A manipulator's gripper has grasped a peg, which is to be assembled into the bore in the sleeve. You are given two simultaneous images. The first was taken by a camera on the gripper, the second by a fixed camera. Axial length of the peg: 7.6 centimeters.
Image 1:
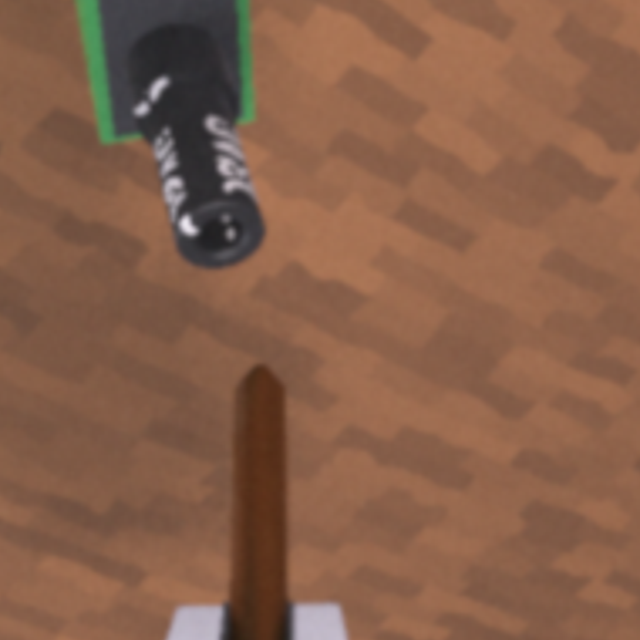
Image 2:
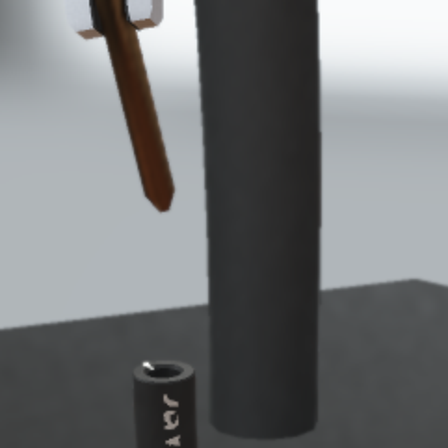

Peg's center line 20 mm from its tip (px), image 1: x=259, y=484

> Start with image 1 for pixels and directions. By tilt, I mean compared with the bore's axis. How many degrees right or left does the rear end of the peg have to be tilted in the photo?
12° right.

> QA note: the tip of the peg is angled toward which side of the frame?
Right

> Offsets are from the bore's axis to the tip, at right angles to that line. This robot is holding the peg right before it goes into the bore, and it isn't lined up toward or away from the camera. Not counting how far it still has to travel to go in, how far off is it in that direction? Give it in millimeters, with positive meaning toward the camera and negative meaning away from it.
+7.9 mm
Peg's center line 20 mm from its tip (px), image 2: x=142, y=122
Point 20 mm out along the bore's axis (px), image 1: x=245, y=326
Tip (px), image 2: x=164, y=210
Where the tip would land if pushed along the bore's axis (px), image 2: x=170, y=359
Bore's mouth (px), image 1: x=220, y=237
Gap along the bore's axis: 35.8 mm
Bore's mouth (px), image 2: x=163, y=370
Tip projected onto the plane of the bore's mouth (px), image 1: x=214, y=201
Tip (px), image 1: x=260, y=368

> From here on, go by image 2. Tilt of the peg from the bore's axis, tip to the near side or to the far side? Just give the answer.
Near side
